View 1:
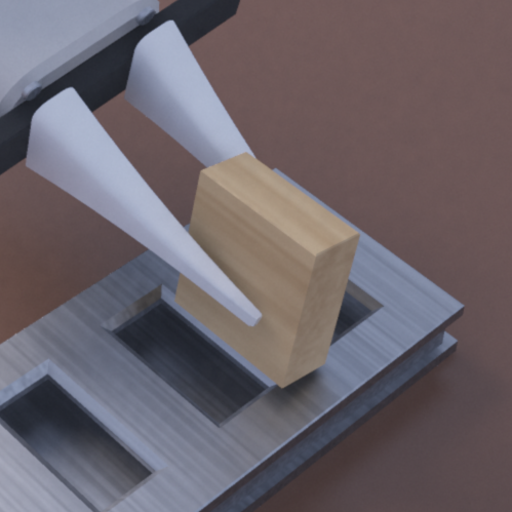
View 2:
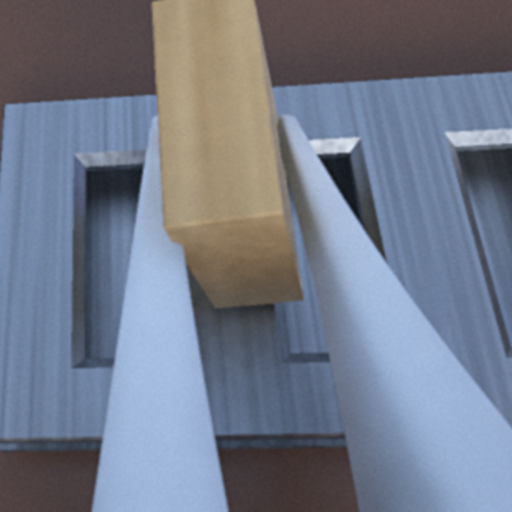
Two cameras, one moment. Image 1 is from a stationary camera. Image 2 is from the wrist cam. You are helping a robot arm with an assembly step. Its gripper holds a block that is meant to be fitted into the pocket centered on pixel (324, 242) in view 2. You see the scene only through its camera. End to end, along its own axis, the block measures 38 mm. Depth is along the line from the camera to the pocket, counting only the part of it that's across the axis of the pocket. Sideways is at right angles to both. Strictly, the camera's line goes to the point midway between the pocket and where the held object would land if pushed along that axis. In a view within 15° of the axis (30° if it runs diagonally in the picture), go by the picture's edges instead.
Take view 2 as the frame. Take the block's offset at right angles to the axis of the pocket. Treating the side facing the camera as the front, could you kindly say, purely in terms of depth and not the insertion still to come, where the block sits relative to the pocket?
Behind it
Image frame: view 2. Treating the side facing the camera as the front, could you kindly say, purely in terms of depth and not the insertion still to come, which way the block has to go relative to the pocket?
Toward the front
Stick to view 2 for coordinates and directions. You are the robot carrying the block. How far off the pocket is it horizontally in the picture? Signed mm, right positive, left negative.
-14 mm
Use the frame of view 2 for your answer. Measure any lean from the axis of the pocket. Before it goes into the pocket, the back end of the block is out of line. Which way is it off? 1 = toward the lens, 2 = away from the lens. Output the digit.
1
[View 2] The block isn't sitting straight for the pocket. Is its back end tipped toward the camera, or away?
Toward
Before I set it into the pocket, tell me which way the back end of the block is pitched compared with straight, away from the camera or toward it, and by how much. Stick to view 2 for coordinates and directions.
Toward the camera by 4.9°
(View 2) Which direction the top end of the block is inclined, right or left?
It is inclined to the left.
